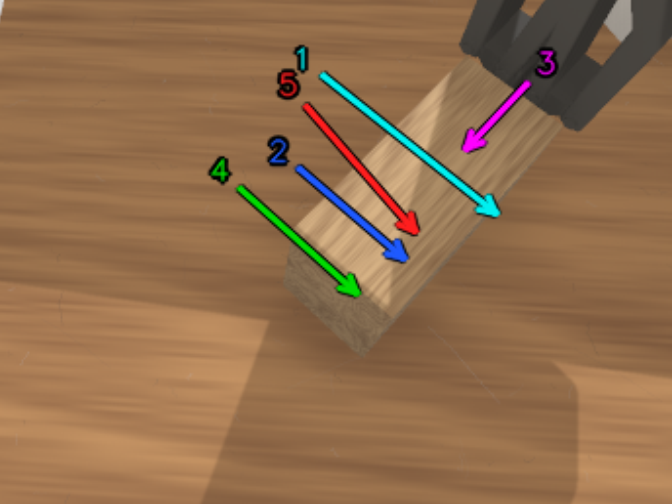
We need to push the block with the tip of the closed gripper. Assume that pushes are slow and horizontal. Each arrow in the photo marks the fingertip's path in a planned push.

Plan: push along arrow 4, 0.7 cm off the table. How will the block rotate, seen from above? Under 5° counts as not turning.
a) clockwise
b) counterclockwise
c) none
b
